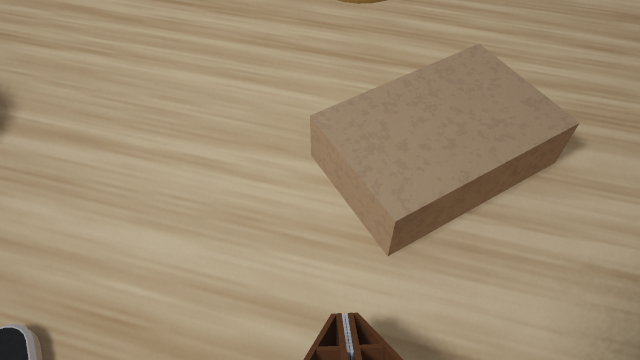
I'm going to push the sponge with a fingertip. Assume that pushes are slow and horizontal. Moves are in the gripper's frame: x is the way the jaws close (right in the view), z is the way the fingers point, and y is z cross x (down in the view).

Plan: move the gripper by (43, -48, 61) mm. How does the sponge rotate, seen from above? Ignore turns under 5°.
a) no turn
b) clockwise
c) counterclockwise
a

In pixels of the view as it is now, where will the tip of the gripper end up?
(430, 151)

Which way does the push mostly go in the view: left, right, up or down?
up

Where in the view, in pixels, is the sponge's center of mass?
(437, 140)
